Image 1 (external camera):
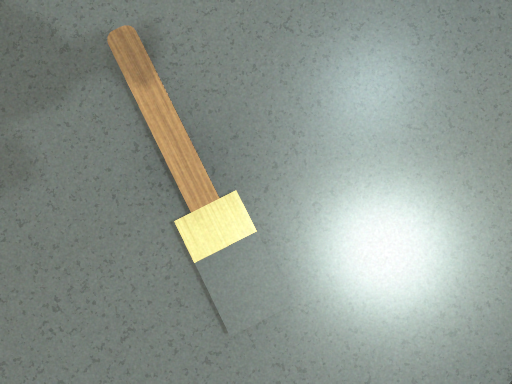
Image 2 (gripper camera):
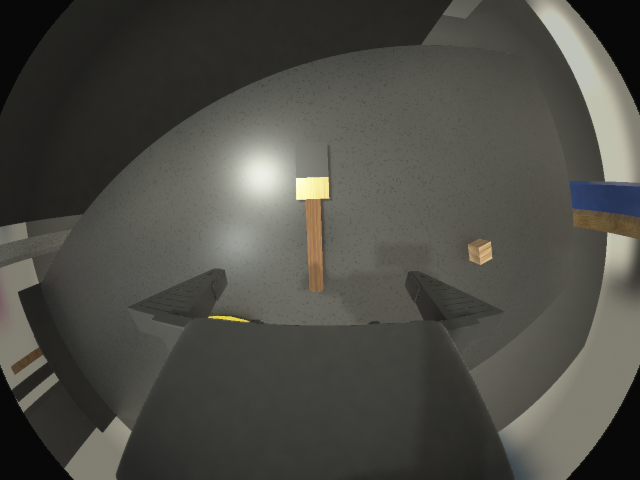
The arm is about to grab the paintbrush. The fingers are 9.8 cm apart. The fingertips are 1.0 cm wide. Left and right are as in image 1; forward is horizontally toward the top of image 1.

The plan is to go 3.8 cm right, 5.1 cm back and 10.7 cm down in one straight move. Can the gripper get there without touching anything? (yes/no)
yes
